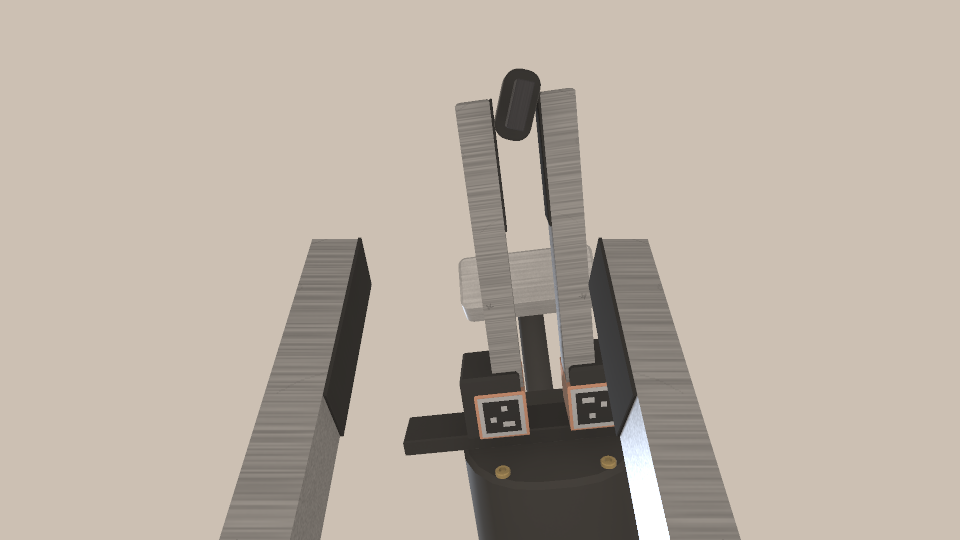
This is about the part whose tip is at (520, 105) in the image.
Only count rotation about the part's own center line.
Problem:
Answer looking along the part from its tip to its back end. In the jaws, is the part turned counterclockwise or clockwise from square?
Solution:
Clockwise
